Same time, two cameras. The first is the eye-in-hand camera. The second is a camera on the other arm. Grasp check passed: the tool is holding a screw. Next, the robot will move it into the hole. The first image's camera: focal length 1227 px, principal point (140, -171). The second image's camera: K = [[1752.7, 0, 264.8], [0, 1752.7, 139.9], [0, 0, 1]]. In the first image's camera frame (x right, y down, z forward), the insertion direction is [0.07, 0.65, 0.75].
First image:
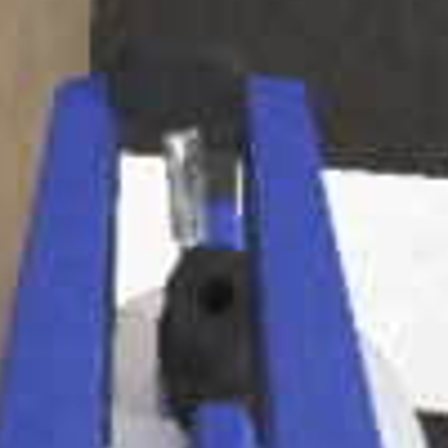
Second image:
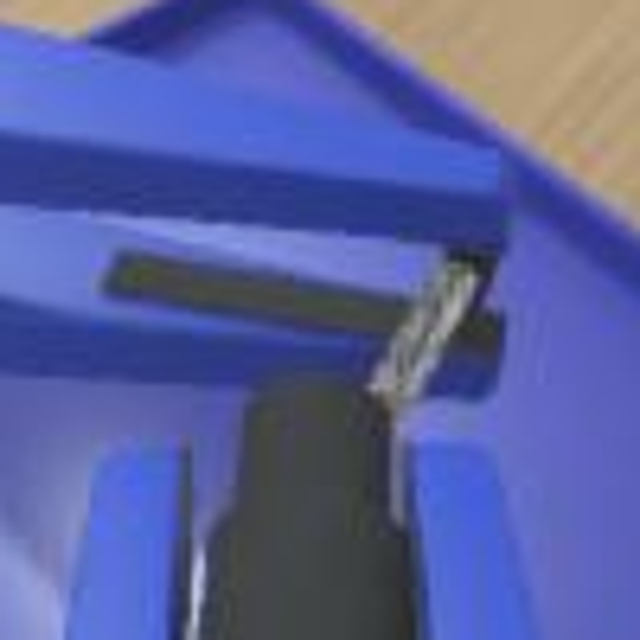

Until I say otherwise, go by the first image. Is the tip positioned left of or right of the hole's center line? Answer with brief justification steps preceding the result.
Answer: Tip at (188, 233), hole at (215, 295)
Gap along the axis ≈ 4.4 mm
Pushed straight in, it lands at (190, 249)
Its miss has a component of 21.9 px left
Scale that way ≈ 8.96 px/mm
Offset = 21.9 / 8.96 = 2.4 mm
Final answer: left
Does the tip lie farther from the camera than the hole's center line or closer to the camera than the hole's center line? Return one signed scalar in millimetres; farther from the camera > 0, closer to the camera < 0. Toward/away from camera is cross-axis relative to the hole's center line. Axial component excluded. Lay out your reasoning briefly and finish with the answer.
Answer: The first image: tip at (188, 233), hole at (215, 295)
The second image: tip at (386, 403), hole at (318, 421)
Let g be the gap along the axis, d the offset away from the first image's camera, and s the offset to the right in the first image
s ≈ -2.4 mm
In the first image it looks 6.5 mm out along the axis: 0.34 g + 0.94 d + 0.02 s = 6.5
In the second image it looks 1.8 mm out along the axis: 0.76 g + 0.65 s = 1.8
Solving: g = 4.4 mm, d = 5.4 mm
Final answer: 5.4
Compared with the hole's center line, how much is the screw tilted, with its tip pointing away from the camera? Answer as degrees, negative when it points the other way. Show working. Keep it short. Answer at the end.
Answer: Tip at (188, 233)
20 mm back along its center line: (178, 92)
If it were straight, that would be at (180, 150)
The difference has a component of 64.0 px farther from the camera
At about 9.07 px/mm, that's 64.0 / 9.07 = 7.1 mm
Its back end leans asin(7.1 / 20) = 21° that way, so its tip points closer to the camera
Final answer: -21
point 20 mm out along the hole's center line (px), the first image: (211, 220)
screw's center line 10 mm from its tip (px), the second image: (431, 321)
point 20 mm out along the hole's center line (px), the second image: (329, 243)
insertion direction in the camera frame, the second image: [-0.07, 0.64, -0.76]
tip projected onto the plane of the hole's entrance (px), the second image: (385, 446)
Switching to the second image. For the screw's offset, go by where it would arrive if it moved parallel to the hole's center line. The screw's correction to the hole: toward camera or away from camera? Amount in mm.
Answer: Toward camera, 2.6 mm.
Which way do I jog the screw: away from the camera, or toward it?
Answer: toward
